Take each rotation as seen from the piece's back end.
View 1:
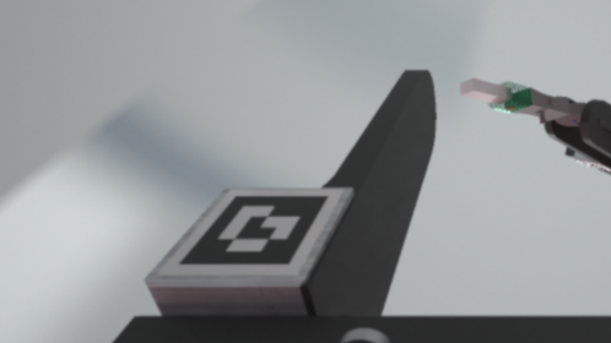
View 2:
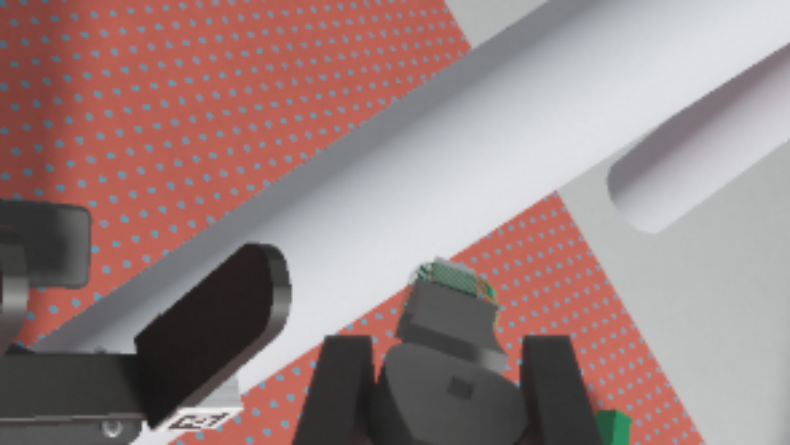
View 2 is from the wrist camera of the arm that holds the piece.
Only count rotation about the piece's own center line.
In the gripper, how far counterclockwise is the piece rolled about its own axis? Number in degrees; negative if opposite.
-19
